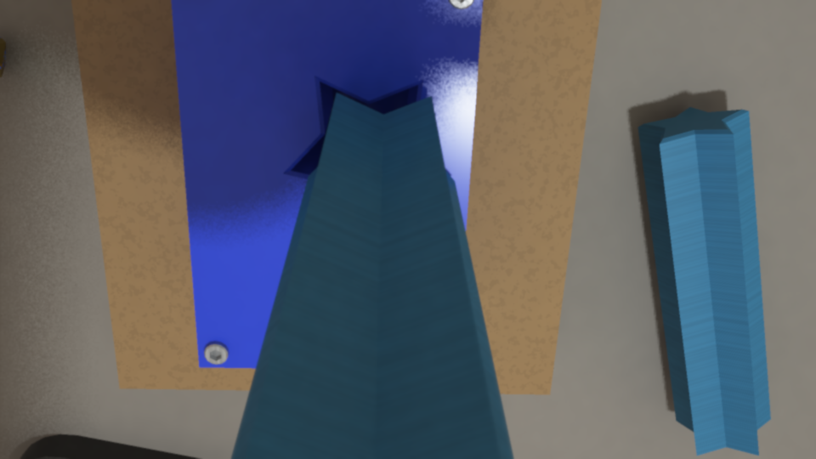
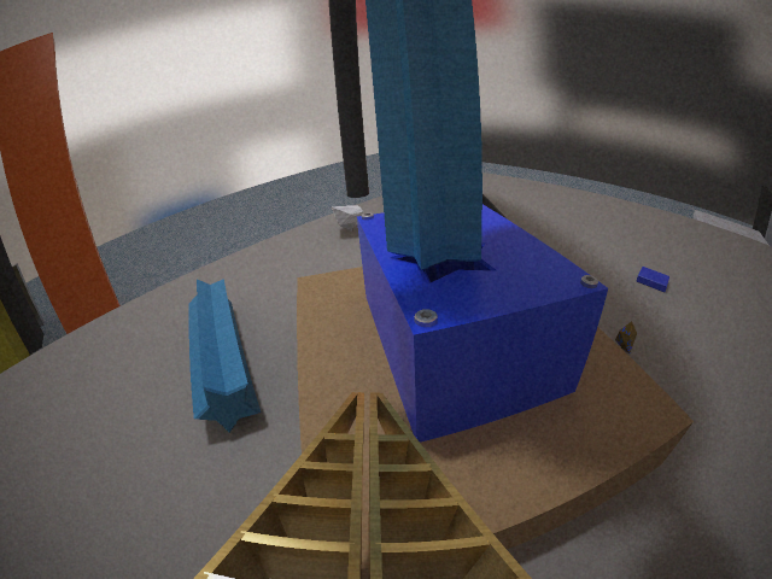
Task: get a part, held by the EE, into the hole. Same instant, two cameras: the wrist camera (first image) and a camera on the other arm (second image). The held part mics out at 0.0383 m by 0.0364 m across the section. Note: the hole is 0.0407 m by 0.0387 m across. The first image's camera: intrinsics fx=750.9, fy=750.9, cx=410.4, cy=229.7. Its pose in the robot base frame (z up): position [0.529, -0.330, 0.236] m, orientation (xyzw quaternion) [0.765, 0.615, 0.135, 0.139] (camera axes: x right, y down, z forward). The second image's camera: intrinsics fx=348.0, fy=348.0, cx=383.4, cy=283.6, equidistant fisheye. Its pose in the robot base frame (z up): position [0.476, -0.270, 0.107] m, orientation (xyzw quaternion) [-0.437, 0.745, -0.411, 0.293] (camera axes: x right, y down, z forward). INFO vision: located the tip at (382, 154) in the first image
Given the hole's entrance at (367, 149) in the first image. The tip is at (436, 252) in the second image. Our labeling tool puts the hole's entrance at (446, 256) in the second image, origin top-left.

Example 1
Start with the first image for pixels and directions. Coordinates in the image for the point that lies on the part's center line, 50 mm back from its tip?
(380, 238)
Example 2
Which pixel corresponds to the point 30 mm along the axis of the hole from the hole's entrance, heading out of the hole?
(365, 187)
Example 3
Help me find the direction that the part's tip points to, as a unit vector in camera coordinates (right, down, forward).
[-0.02, -0.43, 0.90]
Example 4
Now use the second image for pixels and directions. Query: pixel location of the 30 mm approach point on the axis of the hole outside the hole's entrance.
(445, 184)
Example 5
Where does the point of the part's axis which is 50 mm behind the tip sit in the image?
(431, 126)
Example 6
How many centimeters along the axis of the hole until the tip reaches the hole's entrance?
0.21 cm
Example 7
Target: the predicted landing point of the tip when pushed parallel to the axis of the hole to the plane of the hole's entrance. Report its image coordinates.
(436, 256)
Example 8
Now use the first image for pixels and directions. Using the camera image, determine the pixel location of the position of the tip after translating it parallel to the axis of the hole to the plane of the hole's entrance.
(382, 152)
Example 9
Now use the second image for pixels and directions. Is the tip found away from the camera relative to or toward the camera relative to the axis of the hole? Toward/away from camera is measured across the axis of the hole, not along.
Toward
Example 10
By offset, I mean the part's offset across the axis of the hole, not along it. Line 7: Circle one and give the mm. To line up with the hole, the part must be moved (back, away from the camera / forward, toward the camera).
Back, away from the camera, 0.8 mm
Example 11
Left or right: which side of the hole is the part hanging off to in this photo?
left
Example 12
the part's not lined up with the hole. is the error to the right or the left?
to the left
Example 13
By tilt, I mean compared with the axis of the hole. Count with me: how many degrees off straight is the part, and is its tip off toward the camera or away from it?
2.9 degrees, toward the camera.
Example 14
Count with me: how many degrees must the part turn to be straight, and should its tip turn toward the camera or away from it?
2.9 degrees, away from the camera.
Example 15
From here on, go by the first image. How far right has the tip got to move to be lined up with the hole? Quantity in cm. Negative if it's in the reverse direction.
-0.39
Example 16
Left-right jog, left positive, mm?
3.9 mm
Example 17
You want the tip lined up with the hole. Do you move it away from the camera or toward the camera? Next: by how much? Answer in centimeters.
Toward, 0.06 cm
